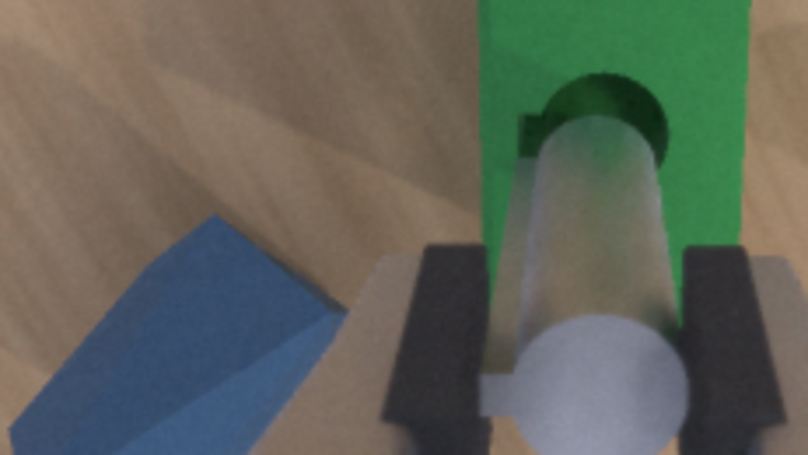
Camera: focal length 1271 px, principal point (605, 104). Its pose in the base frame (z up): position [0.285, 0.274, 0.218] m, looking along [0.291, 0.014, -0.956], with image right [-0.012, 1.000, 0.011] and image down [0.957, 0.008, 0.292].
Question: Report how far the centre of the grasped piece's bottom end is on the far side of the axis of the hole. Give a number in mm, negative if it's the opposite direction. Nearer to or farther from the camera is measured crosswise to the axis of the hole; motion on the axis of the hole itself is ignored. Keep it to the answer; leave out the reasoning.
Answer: 3.0
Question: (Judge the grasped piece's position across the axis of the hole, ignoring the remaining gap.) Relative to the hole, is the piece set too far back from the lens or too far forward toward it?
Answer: Too far back from the lens, 3.0 mm.
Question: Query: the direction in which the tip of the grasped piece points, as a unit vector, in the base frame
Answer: [0.00, 0.00, -1.00]
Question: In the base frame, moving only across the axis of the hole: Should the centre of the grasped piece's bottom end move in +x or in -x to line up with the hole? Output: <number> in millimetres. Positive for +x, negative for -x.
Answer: -3.0
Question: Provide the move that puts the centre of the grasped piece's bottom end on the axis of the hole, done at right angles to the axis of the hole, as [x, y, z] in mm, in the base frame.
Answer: [-3.0, 1.1, 0.0]
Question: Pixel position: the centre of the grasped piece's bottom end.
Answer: (595, 172)
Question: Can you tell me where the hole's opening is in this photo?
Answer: (603, 136)
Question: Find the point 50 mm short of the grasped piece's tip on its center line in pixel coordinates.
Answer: (598, 346)
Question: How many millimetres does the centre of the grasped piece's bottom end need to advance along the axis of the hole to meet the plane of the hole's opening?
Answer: 6.7 mm
